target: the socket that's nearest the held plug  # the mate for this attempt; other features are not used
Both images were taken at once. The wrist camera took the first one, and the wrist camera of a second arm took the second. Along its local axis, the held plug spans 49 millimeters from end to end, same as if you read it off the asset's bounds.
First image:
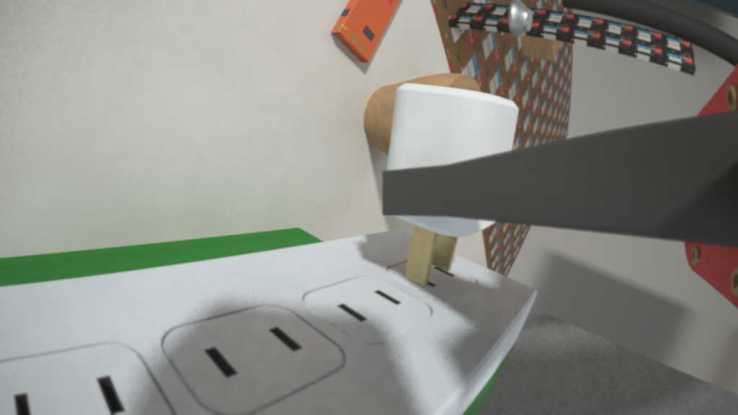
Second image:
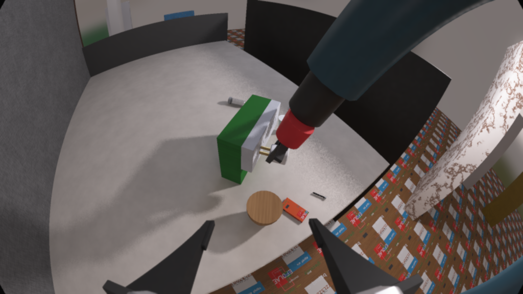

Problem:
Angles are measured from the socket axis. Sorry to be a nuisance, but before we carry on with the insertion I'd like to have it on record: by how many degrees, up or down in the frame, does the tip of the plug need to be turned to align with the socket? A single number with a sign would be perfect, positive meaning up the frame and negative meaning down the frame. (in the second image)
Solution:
+4°

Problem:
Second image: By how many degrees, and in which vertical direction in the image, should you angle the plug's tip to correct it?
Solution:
4° up

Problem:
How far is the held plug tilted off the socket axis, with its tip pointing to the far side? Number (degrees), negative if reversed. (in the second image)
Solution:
-7

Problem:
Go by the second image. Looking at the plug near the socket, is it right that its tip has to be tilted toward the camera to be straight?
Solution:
No

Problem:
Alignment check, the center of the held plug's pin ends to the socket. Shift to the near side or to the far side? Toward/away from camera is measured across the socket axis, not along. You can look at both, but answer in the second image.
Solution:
near side

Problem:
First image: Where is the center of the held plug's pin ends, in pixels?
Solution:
[428, 274]

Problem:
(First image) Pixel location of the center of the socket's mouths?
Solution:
[434, 276]

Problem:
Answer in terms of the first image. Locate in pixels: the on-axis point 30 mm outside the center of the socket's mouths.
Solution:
[464, 174]

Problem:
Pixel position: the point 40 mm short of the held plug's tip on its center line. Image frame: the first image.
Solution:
[454, 129]

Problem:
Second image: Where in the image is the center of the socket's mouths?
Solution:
[258, 150]

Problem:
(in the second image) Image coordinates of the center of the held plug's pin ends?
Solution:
[259, 149]

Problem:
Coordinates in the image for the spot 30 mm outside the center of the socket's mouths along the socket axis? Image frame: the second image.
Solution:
[274, 156]

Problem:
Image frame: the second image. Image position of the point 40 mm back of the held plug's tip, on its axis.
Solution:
[282, 155]

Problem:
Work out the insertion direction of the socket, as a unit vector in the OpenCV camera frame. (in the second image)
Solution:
[-0.93, -0.32, 0.17]

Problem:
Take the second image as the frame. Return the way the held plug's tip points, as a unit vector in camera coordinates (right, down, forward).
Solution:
[-0.97, -0.25, 0.05]

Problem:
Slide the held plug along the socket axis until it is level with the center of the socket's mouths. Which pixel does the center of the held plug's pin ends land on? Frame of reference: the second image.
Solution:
[259, 149]

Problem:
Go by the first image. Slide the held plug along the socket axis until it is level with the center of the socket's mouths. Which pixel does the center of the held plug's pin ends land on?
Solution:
[427, 278]

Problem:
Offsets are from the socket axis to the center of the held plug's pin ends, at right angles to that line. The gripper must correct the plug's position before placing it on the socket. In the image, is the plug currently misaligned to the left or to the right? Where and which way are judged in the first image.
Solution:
To the left

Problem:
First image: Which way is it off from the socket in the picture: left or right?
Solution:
Left

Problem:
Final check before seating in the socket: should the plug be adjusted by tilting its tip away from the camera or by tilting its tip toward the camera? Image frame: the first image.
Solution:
It should be adjusted by tilting its tip 6° toward the camera.

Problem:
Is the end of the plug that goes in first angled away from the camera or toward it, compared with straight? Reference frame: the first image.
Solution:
away
